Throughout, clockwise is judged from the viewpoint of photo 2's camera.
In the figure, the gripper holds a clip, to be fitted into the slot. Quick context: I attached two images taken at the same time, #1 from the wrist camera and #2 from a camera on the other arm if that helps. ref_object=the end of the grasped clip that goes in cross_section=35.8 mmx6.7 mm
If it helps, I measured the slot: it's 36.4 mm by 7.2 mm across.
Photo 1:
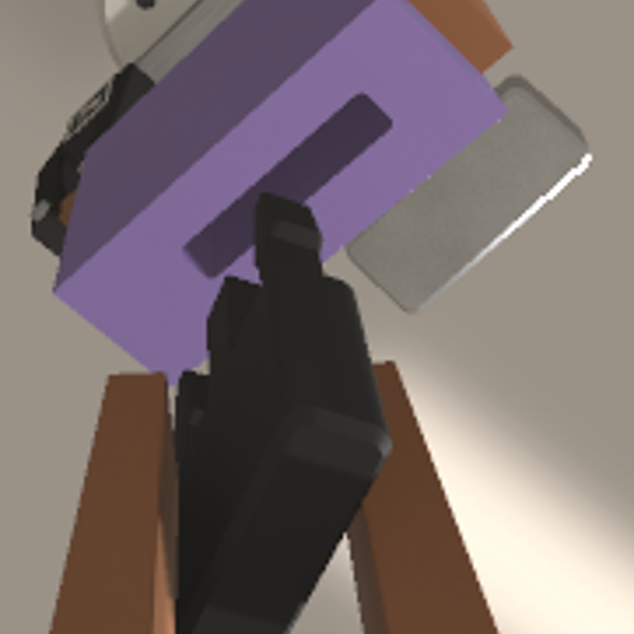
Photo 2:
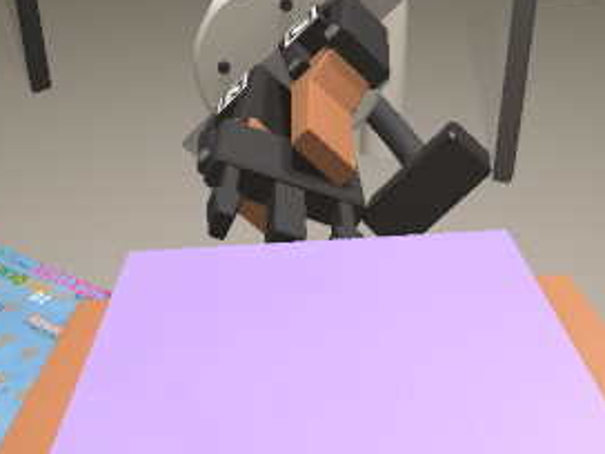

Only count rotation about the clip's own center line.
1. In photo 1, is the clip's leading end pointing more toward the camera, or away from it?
away

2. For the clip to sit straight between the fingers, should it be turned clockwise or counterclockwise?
clockwise
